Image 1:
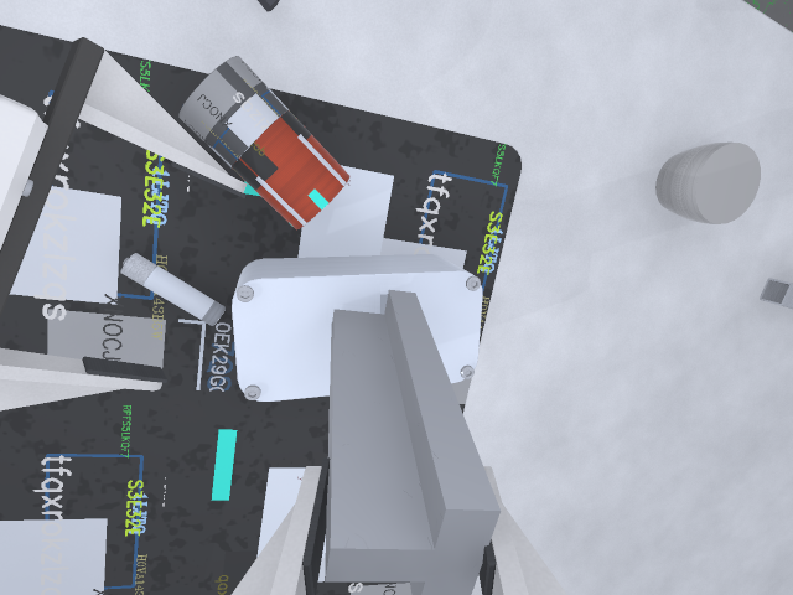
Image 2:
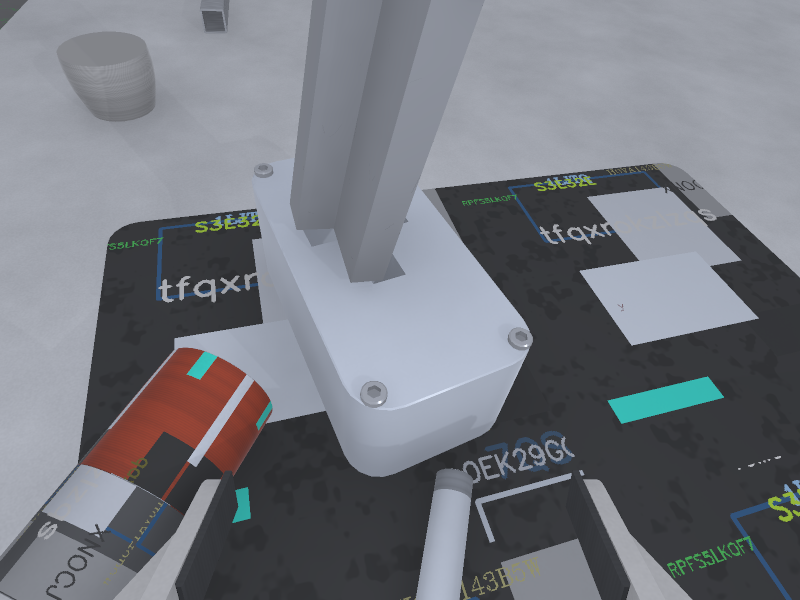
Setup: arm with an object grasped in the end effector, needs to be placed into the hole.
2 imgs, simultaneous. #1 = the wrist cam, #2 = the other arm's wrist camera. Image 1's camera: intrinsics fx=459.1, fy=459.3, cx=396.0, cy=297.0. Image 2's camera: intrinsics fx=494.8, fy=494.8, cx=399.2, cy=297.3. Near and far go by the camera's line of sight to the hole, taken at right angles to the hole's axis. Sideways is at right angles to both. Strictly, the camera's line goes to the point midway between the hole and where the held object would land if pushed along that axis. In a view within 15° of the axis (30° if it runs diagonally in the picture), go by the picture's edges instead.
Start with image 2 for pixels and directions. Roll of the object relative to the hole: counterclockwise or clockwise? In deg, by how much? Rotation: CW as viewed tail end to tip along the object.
clockwise, 7°
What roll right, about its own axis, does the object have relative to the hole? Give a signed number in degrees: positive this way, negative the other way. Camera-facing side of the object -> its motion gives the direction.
-7
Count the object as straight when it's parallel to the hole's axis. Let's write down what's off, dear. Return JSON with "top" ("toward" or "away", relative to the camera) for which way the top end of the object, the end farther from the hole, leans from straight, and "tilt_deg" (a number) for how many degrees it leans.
{"top": "toward", "tilt_deg": 4}
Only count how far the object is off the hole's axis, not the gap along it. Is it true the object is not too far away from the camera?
Yes
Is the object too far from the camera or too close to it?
Too close to the camera, by 2 mm.
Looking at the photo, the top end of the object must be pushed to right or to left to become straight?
left
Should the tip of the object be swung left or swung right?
It should be swung right.
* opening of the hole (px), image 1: (370, 331)
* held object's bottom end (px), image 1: (371, 323)
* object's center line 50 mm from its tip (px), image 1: (381, 395)
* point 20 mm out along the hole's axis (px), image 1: (380, 349)
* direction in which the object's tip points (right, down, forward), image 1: [-0.12, -0.40, 0.91]
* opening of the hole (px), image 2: (367, 243)
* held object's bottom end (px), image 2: (353, 239)
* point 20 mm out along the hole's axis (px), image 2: (369, 189)
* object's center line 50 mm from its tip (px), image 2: (393, 84)
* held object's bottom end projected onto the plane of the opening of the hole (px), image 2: (352, 247)
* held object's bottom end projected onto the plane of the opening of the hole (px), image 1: (369, 321)
